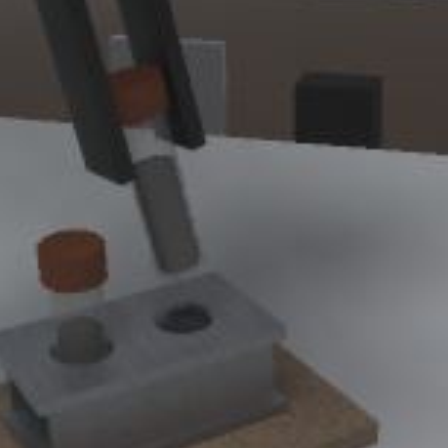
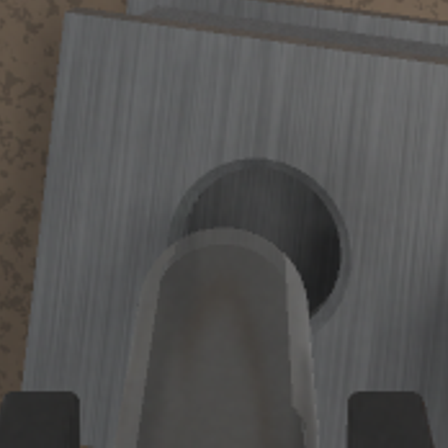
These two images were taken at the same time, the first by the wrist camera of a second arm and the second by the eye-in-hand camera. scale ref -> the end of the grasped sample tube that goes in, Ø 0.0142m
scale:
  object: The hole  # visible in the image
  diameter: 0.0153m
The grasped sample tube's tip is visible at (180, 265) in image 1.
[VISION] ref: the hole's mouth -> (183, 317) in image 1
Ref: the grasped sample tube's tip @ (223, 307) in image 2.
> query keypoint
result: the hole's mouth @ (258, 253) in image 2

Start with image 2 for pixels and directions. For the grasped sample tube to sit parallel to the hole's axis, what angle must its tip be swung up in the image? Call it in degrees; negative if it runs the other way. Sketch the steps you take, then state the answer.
Tip at (223, 307)
20 mm back along its center line: (218, 421)
If it were straight, that would be at (167, 393)
The difference has a component of 27.3 px down in the image
At about 14.37 px/mm, that's 27.3 / 14.37 = 1.9 mm
Its back end leans asin(1.9 / 20) = 5° that way, so its tip points up in the image
=> -5

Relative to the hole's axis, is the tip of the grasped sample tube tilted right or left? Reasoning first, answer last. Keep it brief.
Tip at (223, 307)
20 mm back along its center line: (218, 421)
If it were straight, that would be at (167, 393)
The difference has a component of 49.8 px right
At about 13.64 px/mm, that's 49.8 / 13.64 = 3.7 mm
Its back end leans asin(3.7 / 20) = 11° that way, so its tip points left
=> left
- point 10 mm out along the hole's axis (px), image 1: (181, 286)
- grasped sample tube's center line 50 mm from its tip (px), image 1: (131, 97)
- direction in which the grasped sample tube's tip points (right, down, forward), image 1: [0.22, 0.91, 0.36]
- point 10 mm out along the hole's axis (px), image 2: (237, 285)
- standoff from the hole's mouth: 16.3 mm
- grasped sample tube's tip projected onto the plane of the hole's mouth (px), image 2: (258, 253)
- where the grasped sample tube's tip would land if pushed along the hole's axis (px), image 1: (183, 317)
